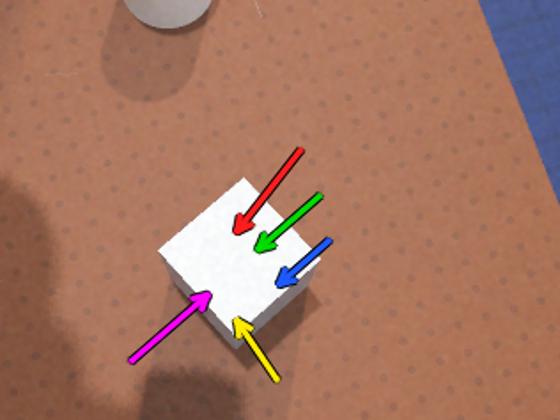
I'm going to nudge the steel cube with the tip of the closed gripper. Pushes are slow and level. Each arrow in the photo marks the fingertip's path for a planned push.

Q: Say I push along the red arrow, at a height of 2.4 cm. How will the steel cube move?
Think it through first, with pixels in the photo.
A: The push goes from (300, 150) to (236, 231).
In the photo, it goes mostly down.
The center of mass is at (239, 269).
The push's line passes left of the center of mass.
Pushing down, left of the center of mass, turns it counterclockwise.
Answer: It slides, and turns counterclockwise by about 15° (seen from above).
